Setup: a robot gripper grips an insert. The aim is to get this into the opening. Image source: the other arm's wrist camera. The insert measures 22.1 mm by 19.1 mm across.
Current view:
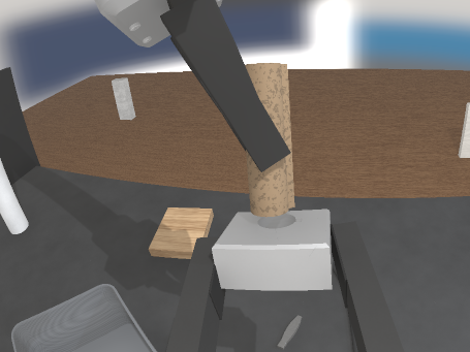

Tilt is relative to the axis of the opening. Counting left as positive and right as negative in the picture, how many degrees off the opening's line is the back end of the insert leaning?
-2°
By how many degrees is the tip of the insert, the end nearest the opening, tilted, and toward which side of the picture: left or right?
2° to the left
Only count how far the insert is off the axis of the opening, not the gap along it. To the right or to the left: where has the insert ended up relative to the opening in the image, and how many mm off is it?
To the left, 3 mm
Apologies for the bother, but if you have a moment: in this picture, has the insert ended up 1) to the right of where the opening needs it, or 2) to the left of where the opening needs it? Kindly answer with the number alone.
2
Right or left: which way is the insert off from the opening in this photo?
It's off to the left.
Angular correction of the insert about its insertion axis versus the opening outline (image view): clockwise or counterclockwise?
clockwise
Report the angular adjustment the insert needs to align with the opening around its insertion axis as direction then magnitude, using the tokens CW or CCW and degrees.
CW 28
